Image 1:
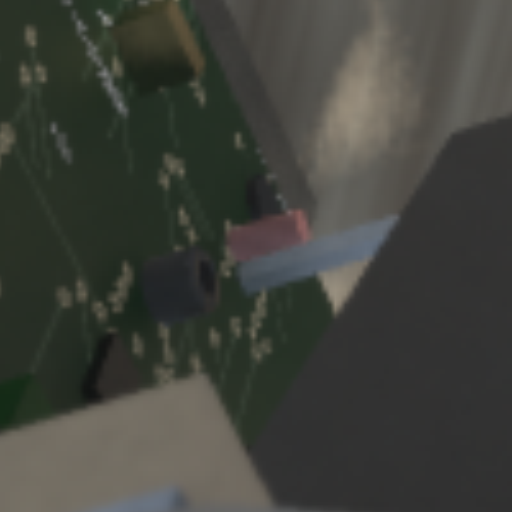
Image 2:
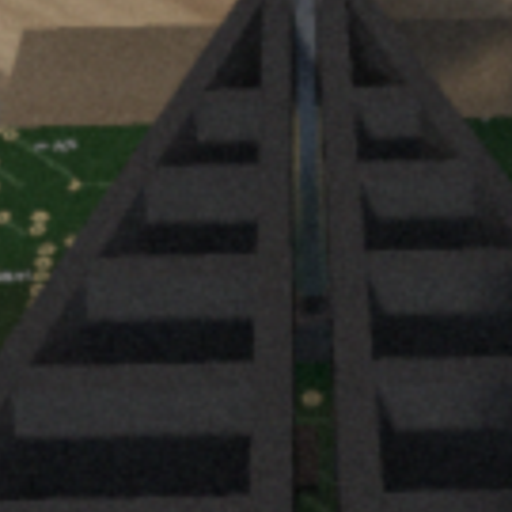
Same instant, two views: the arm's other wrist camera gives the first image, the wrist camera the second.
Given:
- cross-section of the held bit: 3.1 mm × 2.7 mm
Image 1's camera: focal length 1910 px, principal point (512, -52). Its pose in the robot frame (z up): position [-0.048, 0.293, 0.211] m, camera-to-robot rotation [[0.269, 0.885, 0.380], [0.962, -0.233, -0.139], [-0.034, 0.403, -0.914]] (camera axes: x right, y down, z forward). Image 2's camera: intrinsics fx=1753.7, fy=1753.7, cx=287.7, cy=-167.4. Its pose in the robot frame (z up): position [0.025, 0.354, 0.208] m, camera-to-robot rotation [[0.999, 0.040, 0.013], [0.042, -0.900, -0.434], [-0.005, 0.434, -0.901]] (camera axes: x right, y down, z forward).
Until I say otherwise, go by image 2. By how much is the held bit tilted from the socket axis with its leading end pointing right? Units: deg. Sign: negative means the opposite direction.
0
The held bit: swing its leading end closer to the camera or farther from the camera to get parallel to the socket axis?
Farther
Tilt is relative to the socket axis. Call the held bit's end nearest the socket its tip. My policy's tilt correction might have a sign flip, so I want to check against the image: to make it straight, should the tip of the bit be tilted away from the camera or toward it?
The tip should be tilted away from the camera.
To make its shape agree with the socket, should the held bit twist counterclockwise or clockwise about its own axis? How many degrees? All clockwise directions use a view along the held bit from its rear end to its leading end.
Unclear from this view: probably between 33 degrees clockwise and 8 degrees counterclockwise. I'd look again from closer, or from another side.
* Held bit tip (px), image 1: (243, 279)
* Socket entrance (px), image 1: (207, 278)
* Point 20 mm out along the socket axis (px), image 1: (427, 213)
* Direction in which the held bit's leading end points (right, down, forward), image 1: [-0.94, 0.31, 0.13]
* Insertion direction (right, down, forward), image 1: [-0.94, 0.30, 0.17]
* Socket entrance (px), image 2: (312, 304)
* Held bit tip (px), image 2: (311, 287)
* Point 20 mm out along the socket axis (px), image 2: (307, 133)
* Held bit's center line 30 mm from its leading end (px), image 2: (304, 10)
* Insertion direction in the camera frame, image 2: [0.03, 0.90, 0.43]
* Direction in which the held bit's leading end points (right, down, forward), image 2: [0.02, 0.92, 0.40]
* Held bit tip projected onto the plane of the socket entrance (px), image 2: (312, 317)
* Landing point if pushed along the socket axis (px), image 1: (203, 290)
